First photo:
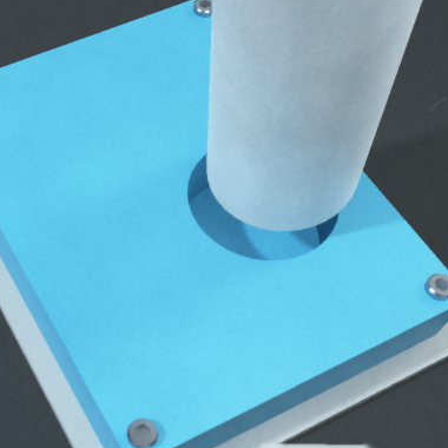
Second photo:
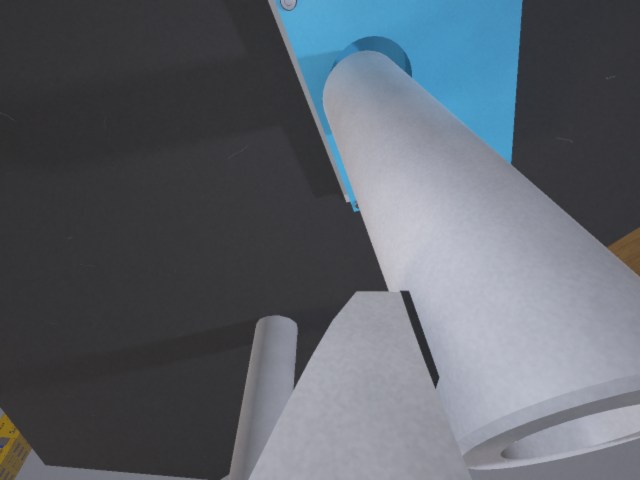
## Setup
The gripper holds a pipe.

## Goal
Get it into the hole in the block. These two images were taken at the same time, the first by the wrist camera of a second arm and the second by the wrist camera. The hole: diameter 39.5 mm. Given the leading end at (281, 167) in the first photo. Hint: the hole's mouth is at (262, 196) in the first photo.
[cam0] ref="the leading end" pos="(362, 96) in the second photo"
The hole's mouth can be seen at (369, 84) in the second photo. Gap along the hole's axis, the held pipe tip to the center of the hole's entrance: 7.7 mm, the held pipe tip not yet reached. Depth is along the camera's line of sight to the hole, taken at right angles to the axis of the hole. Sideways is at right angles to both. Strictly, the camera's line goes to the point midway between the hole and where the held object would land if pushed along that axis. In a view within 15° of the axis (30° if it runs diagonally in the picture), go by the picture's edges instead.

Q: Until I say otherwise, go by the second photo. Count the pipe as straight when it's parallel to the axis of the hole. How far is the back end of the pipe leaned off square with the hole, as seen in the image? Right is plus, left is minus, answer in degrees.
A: 8.3°
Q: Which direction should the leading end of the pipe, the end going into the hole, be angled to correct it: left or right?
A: right
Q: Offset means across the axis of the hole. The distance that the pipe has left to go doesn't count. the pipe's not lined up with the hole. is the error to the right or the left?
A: to the left
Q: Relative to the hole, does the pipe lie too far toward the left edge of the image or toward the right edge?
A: It lies too far toward the left edge.
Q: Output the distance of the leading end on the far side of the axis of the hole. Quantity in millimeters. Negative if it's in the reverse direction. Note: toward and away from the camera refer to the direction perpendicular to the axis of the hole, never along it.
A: 1
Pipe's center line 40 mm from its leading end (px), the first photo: (303, 48)
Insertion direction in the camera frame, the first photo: [-0.01, 0.46, 0.89]
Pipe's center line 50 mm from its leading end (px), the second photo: (394, 145)
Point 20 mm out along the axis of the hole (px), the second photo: (374, 100)
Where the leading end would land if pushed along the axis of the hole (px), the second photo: (361, 90)
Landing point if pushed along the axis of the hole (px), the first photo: (274, 186)
